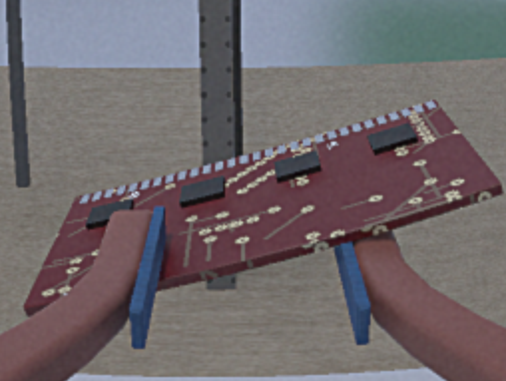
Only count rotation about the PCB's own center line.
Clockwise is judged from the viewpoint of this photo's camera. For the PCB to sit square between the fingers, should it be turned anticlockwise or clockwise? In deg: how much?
15° clockwise

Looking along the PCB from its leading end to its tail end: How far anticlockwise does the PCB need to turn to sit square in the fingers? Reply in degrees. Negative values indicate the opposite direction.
+15

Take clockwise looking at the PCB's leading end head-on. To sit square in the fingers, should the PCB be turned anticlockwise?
yes
